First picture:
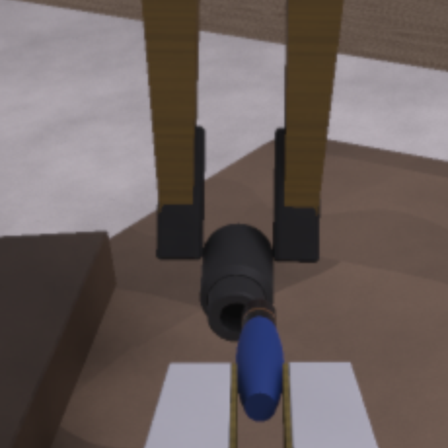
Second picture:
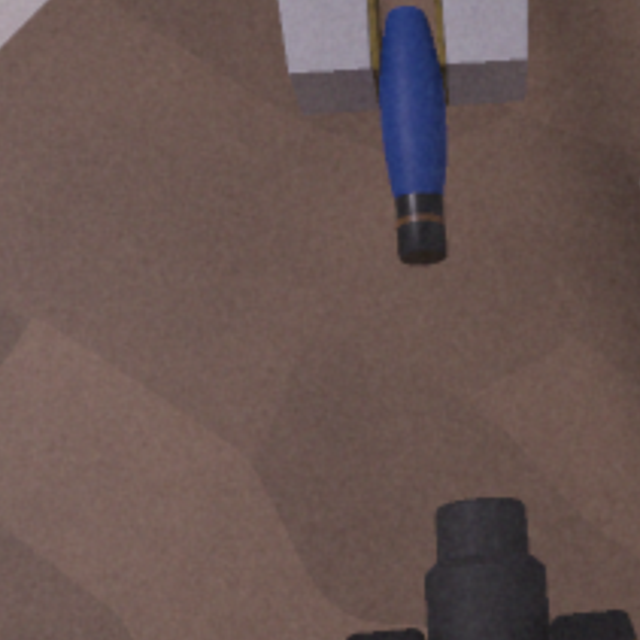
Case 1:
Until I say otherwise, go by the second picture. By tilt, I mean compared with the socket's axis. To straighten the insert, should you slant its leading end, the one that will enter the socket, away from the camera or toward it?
toward
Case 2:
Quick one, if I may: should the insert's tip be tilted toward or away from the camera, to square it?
Toward
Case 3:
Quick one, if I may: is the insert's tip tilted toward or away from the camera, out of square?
Away
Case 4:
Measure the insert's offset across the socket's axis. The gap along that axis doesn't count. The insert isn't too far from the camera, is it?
No, it isn't.
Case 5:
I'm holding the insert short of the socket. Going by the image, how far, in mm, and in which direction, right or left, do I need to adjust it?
4.2 mm, right
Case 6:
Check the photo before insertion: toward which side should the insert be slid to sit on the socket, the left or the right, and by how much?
The right, 4.2 mm
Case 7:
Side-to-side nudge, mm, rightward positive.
4.2 mm
